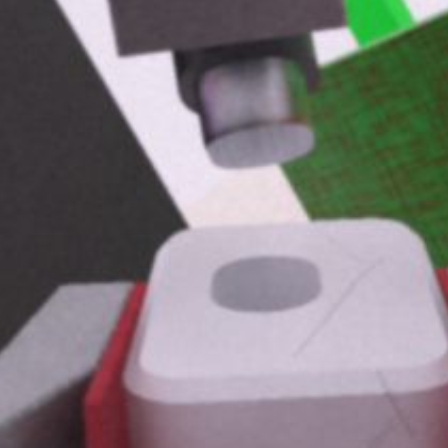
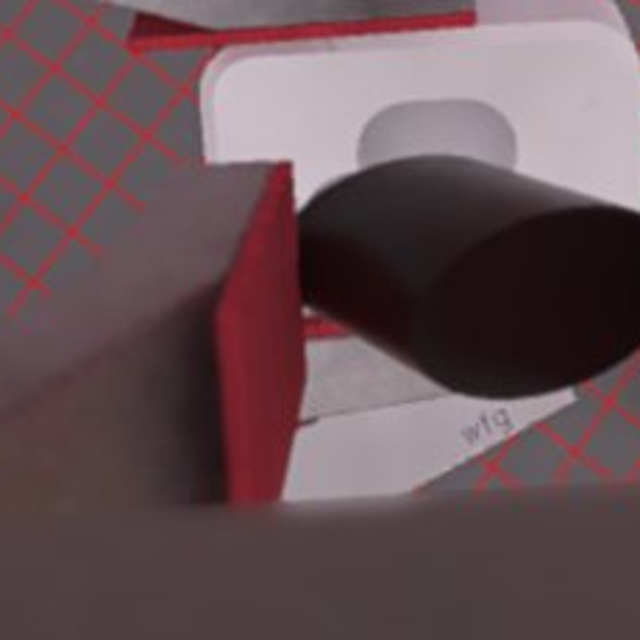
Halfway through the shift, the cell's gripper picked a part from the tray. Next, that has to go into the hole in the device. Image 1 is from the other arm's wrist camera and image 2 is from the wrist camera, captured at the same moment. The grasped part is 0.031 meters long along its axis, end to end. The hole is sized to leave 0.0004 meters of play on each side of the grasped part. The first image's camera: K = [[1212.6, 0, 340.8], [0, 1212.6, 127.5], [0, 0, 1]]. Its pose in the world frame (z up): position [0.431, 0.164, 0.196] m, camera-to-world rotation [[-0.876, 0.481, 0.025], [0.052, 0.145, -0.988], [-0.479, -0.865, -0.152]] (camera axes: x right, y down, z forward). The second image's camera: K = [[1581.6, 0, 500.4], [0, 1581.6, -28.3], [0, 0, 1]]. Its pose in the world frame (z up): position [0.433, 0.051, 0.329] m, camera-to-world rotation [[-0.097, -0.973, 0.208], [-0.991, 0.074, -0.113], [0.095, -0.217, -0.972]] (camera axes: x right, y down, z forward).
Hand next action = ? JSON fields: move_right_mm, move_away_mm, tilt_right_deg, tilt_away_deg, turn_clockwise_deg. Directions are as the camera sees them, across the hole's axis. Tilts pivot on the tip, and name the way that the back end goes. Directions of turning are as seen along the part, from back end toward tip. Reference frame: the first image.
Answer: {"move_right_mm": -0.1, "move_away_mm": 6.0, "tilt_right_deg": 7, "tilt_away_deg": -30, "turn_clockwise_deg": 0}
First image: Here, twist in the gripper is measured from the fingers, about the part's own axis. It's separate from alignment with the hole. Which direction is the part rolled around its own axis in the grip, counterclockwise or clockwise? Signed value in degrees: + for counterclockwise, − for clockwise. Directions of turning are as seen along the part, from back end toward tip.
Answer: 2
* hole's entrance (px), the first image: (266,282)
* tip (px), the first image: (261,148)
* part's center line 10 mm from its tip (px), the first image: (243,52)
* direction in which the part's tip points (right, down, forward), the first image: [0.19, 0.95, -0.26]
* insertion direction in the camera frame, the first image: [0.03, 0.97, 0.24]
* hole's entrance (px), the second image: (437,152)
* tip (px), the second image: (372,221)
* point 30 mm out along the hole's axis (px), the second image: (436,281)
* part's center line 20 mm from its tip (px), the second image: (480,268)
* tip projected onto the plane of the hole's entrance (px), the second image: (378,158)
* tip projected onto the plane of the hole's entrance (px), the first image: (268,303)
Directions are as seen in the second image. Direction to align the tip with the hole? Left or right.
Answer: right
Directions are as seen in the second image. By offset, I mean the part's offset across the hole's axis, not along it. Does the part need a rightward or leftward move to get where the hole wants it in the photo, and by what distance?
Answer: Rightward, 6 mm
